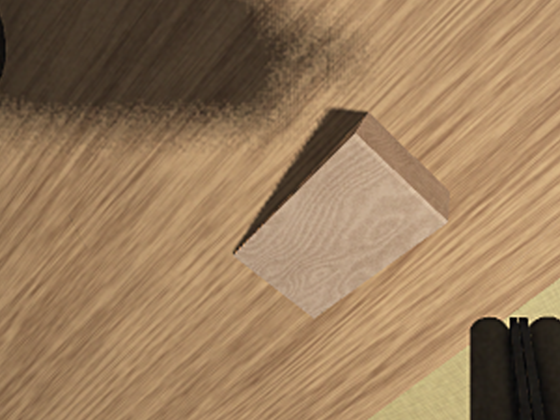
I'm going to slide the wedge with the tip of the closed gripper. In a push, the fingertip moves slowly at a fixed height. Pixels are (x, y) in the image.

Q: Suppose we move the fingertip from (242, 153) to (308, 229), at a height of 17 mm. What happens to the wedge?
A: It slides, and turns counterclockwise by about 25° (seen from above).
